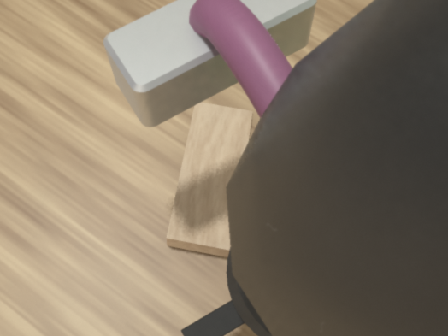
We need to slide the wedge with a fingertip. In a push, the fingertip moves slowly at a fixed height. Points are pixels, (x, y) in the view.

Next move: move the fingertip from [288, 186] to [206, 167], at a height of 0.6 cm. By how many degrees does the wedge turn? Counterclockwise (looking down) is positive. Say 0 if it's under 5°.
39
